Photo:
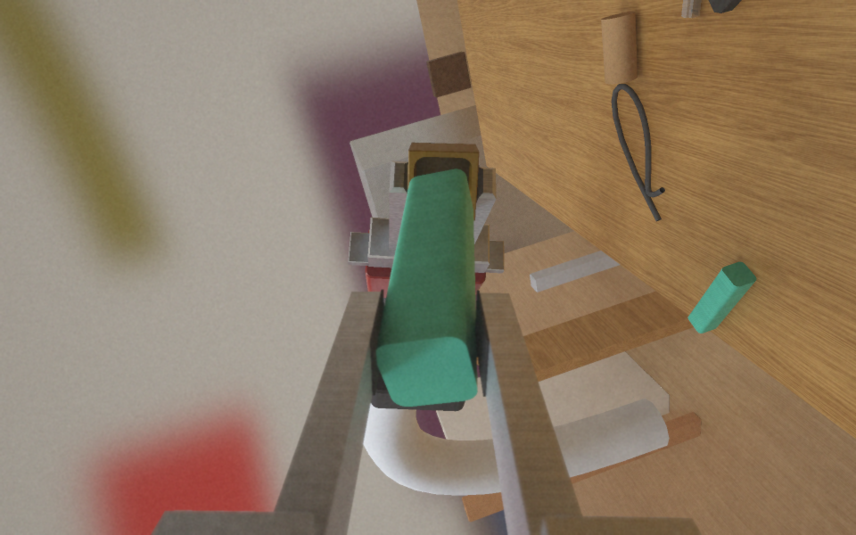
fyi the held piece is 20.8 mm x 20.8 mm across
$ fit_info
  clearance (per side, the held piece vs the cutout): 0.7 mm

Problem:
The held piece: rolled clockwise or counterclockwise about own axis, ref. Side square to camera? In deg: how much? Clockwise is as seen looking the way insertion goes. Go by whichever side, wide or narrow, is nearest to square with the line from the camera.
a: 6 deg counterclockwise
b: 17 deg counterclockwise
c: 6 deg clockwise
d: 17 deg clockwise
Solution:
b
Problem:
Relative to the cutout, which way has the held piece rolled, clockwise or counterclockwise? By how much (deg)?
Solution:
Counterclockwise, 14 deg
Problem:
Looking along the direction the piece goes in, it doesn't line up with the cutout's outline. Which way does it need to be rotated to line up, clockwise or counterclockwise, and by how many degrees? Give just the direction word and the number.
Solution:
clockwise 14
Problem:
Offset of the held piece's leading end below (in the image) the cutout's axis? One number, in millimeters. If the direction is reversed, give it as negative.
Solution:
2
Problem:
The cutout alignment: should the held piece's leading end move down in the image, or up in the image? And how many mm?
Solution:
Up, 2 mm
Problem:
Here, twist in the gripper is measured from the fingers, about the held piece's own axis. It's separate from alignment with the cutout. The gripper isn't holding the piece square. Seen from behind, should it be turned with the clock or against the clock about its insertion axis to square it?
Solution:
It should be turned with the clock.
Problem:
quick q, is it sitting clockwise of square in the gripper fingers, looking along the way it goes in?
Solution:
no
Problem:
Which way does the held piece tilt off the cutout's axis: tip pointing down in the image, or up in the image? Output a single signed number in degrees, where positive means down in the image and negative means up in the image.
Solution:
-15
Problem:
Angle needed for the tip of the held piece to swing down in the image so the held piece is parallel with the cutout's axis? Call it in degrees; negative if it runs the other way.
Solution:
15
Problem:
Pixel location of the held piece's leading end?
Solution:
(441, 198)
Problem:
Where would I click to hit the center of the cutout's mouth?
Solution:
(442, 186)
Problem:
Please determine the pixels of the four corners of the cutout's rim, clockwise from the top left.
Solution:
(414, 156), (473, 158), (469, 215), (413, 213)
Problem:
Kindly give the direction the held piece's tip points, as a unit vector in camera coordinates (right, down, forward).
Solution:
[0.06, -0.58, 0.81]
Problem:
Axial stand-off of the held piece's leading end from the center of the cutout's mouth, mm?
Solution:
Unclear when looking along the axis: probably 0 to 16 mm. A look from the side would settle it.
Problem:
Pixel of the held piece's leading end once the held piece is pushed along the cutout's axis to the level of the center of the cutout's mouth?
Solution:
(441, 191)
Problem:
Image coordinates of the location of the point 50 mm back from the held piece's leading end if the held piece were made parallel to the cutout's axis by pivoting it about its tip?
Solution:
(441, 241)
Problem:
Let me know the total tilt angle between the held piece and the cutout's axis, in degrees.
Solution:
15 deg
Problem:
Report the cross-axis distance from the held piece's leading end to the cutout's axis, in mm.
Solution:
2 mm
